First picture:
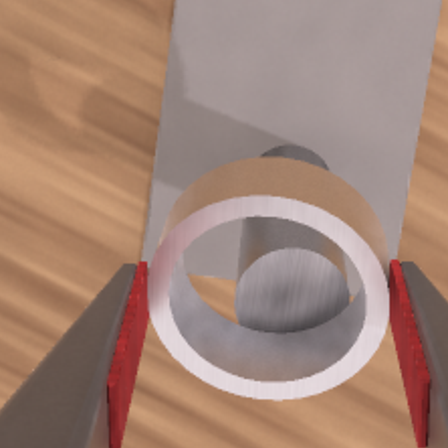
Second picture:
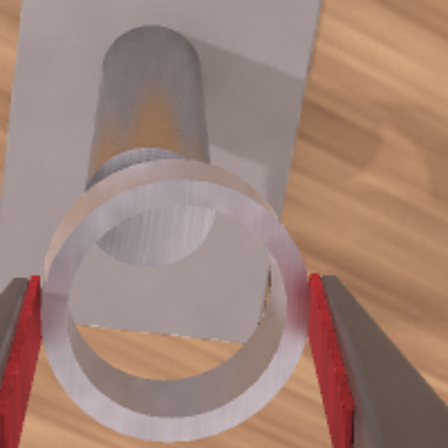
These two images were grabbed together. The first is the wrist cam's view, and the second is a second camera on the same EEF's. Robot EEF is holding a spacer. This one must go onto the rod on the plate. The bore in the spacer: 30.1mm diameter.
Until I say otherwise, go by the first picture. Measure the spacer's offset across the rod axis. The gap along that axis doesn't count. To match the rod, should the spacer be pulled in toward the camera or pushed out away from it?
Pushed out
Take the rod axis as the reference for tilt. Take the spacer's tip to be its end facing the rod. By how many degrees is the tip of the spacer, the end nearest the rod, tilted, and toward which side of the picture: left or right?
5° to the right
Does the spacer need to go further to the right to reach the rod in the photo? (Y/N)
Y
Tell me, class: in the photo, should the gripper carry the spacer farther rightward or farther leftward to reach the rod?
It should carry it farther rightward.
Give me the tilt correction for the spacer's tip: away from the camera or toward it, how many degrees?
Away from the camera, 11°
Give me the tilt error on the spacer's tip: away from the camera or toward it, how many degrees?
Toward the camera, 11°
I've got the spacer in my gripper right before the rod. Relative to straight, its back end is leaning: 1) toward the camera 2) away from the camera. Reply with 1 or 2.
2
